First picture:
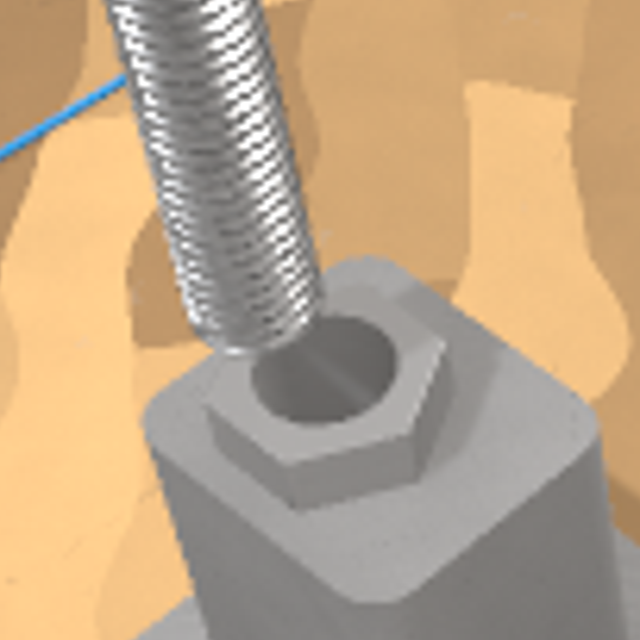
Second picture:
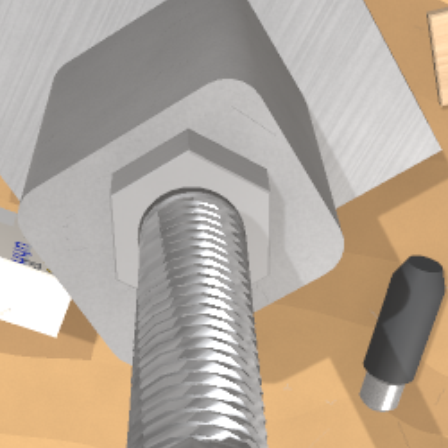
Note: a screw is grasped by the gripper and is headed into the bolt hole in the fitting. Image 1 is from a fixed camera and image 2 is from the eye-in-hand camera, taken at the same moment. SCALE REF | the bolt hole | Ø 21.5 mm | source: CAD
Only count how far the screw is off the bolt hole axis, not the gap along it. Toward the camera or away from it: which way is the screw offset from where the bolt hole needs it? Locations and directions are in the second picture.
Toward
